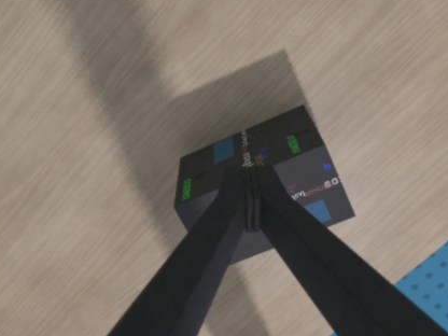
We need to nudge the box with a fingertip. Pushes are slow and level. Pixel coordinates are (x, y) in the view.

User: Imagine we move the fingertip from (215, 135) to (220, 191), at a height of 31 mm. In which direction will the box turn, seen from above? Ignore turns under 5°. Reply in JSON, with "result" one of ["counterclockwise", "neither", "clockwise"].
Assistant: {"result": "counterclockwise"}
